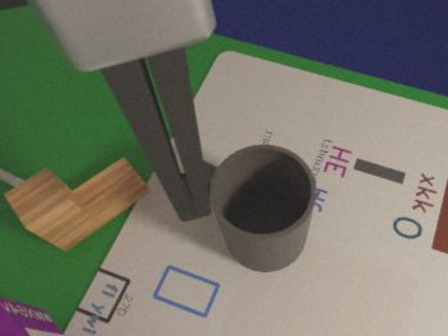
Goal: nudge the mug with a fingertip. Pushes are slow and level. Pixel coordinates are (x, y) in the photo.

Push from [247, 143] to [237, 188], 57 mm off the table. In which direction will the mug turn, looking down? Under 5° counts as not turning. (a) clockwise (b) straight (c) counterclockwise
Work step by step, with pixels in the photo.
In the photo, it goes mostly down.
The center of mass is at [258, 213]. Projected to the push's height, it's at [256, 200].
The push's line passes left of the center of mass.
Pushing down, left of the center of mass, turns it counterclockwise.
Answer: c
